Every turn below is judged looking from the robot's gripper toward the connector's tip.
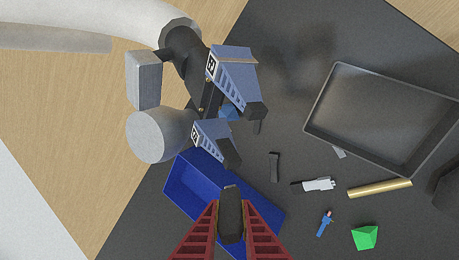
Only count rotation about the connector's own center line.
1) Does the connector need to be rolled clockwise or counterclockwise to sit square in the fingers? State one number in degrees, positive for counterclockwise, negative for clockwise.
-15
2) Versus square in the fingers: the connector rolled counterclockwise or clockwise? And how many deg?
15° counterclockwise
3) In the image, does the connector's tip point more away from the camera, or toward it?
away
